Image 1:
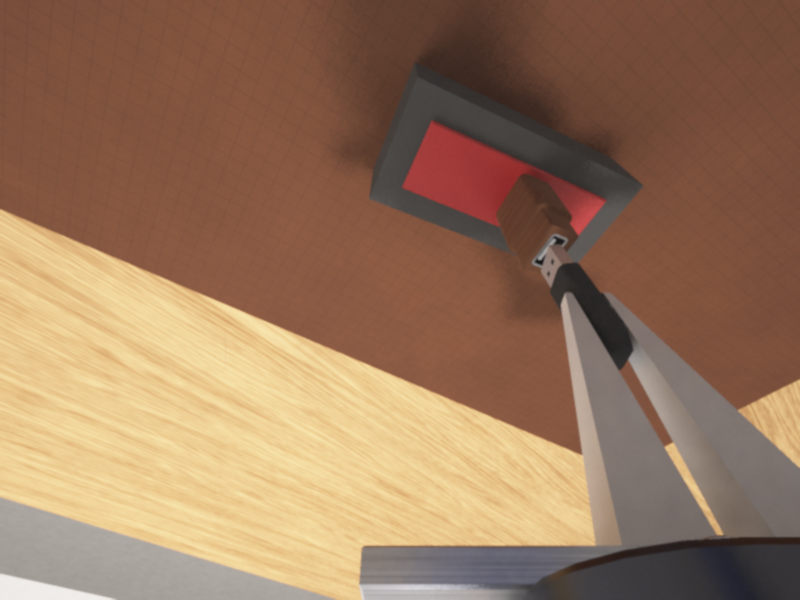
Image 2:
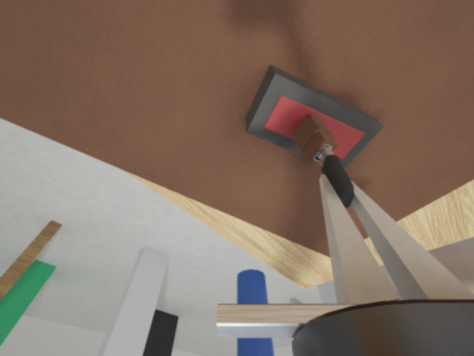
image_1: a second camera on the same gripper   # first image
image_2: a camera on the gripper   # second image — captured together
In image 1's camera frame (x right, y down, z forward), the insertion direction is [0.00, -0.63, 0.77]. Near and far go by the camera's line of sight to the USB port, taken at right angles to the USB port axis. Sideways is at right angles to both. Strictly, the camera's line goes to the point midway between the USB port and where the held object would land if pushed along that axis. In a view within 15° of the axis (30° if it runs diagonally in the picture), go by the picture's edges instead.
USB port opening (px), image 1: (549, 251)
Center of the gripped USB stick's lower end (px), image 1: (550, 258)
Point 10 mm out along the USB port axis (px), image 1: (557, 267)
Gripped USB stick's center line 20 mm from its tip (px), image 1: (574, 294)
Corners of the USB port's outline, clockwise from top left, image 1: (554, 235), (565, 240), (544, 266), (533, 262)
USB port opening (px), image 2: (322, 153)
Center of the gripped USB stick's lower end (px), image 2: (324, 154)
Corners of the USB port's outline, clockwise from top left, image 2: (325, 145), (331, 147), (319, 161), (314, 158)
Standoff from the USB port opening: 3 mm
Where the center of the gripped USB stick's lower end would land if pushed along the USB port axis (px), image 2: (323, 152)
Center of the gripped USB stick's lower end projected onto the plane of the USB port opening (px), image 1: (547, 253)

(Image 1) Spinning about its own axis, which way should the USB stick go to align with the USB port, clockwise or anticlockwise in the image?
It should go clockwise.

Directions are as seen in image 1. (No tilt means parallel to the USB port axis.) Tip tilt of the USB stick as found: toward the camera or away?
As found, the tip is tilted 6° toward the camera.

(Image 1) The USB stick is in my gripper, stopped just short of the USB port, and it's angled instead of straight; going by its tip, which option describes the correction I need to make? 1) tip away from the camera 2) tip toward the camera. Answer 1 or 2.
1

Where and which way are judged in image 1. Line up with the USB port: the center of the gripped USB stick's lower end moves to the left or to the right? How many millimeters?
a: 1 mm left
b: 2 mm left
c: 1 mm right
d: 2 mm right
c

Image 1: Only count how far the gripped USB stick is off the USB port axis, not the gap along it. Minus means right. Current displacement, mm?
1 mm

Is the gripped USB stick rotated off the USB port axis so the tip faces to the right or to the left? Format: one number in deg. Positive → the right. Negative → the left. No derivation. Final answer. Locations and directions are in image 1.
-4

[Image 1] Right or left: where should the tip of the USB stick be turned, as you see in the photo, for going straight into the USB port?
right

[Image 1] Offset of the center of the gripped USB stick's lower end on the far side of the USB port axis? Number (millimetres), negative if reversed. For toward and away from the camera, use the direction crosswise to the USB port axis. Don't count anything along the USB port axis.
0

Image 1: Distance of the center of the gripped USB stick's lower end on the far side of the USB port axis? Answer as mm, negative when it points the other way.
0

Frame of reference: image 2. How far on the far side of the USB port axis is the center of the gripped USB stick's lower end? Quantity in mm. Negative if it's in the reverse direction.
0
